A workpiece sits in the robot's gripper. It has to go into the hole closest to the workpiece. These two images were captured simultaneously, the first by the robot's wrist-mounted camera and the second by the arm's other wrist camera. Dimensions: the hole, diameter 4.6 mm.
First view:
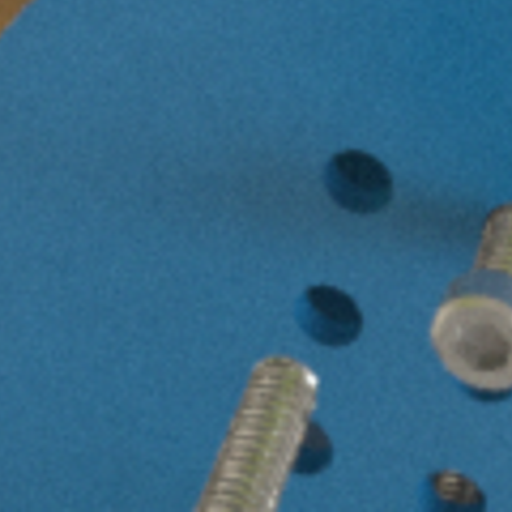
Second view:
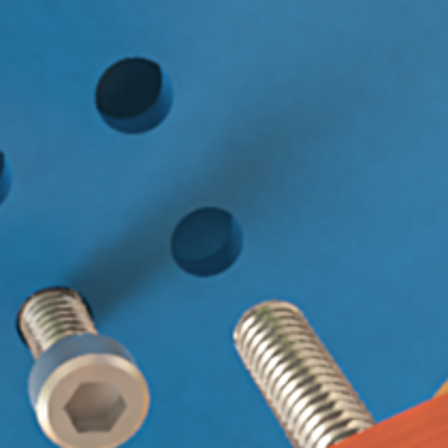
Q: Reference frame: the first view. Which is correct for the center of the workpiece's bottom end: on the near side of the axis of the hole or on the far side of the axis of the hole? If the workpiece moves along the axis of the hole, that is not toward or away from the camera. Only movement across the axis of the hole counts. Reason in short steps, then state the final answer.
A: The first view: tip at (285, 383), hole at (358, 182)
The second view: tip at (269, 331), hole at (207, 242)
Let g be the gap along the axis, d the offset away from the first view's camera, and s the offset to the right in the first view
s ≈ 0.7 mm
In the first view it looks 11.9 mm out along the axis: 0.58 g + 0.82 d = 11.9
In the second view it looks 5.6 mm out along the axis: 0.46 g - 0.85 d - 0.25 s = 5.6
Solving: g = 17.1 mm, d = 2.4 mm
Answer: far side
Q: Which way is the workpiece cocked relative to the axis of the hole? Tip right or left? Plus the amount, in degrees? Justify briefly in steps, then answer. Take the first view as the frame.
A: Tip at (285, 383)
10 mm back along its center line: (240, 497)
If it were straight, that would be at (236, 497)
The difference has a component of 3.4 px right
At about 18.97 px/mm, that's 3.4 / 18.97 = 0.2 mm
Its back end leans asin(0.2 / 10) = 1° that way, so its tip points left
Answer: 1° left
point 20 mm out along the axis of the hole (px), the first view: (274, 376)
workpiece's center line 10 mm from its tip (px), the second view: (326, 422)
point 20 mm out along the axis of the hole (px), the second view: (307, 388)
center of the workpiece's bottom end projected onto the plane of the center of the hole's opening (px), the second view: (186, 211)
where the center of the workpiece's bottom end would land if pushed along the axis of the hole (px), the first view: (355, 216)
